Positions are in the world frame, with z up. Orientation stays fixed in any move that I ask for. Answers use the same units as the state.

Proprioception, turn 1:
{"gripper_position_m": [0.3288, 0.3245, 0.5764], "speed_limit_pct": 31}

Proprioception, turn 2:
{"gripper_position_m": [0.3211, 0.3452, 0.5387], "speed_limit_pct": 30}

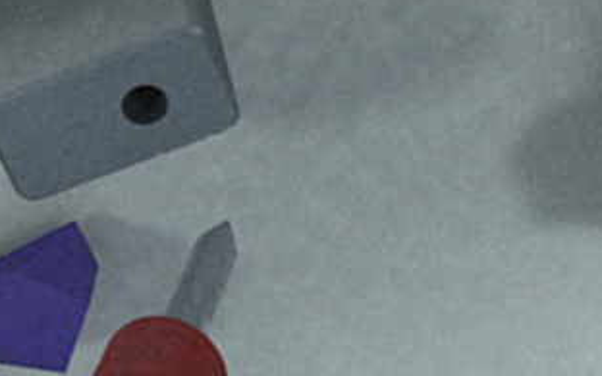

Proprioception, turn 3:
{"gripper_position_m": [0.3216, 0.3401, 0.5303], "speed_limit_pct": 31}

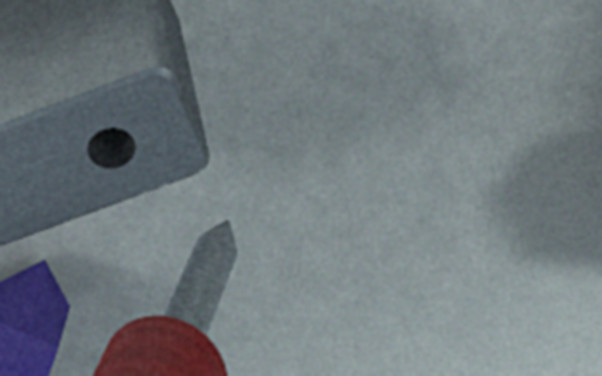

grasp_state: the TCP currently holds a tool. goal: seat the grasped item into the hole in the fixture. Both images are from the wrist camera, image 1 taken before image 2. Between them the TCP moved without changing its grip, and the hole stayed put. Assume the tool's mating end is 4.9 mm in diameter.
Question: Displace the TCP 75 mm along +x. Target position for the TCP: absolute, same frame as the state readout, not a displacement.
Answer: [0.3966, 0.3401, 0.5303]

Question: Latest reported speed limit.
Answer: 31%
